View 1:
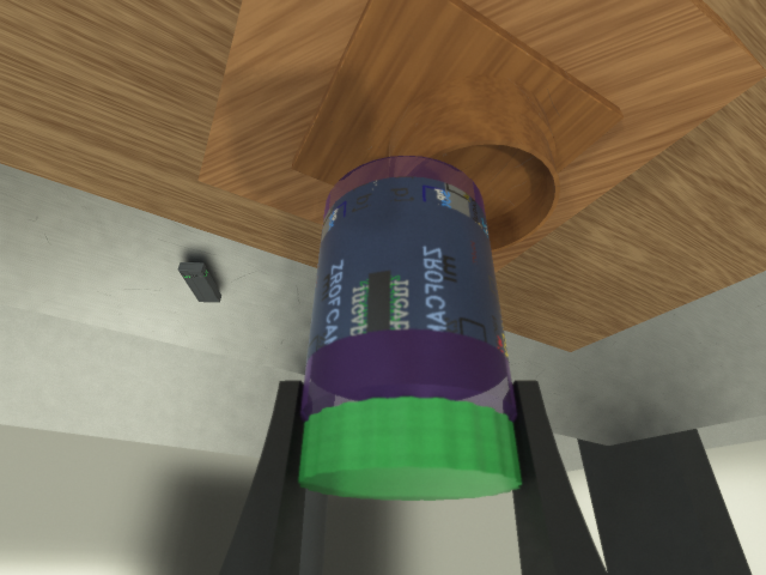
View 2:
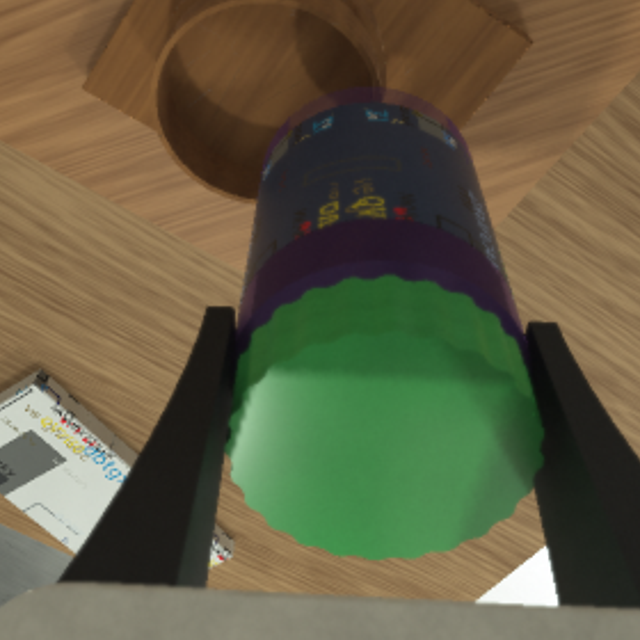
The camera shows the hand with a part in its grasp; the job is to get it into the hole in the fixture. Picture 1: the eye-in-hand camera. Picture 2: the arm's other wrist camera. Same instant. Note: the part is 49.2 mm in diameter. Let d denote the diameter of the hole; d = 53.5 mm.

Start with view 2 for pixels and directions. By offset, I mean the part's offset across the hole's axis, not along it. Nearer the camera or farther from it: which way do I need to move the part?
Nearer the camera.
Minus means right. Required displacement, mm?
25 mm
